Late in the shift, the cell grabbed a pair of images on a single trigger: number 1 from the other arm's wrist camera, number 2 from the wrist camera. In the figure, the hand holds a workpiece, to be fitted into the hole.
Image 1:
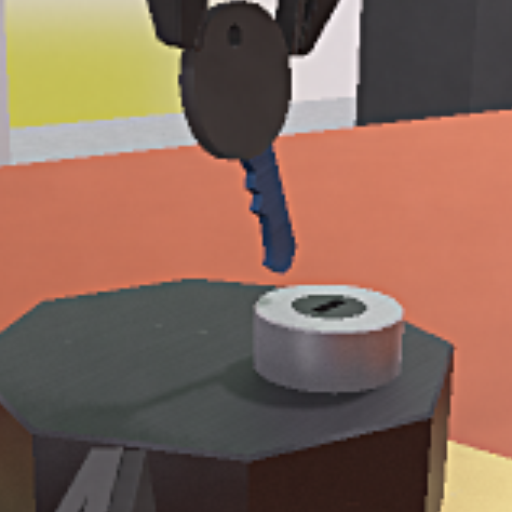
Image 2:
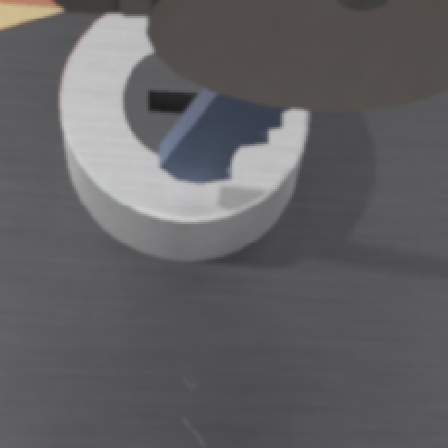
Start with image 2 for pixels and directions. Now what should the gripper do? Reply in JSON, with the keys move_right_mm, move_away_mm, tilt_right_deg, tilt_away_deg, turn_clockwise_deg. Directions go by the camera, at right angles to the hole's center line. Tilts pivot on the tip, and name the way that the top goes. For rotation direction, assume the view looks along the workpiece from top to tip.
{"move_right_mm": -0.7, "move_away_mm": 10.6, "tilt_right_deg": -15, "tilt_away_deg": 6, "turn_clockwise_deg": 0}
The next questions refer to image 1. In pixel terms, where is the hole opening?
[329, 306]
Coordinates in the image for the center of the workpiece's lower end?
[282, 270]
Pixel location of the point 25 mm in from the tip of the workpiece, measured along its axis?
[254, 149]
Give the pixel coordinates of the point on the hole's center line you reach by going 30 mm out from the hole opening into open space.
[335, 149]
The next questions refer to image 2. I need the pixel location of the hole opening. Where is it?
[186, 103]
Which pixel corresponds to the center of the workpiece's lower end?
[189, 171]
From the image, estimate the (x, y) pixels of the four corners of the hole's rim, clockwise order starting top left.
[148, 89], [224, 95], [224, 116], [147, 111]
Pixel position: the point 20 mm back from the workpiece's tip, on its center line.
[248, 104]
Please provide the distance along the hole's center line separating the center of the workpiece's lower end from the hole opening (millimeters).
5
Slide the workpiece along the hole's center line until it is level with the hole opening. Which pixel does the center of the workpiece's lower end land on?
[188, 192]
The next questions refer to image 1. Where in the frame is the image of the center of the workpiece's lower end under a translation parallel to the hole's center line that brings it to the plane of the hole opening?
[281, 295]
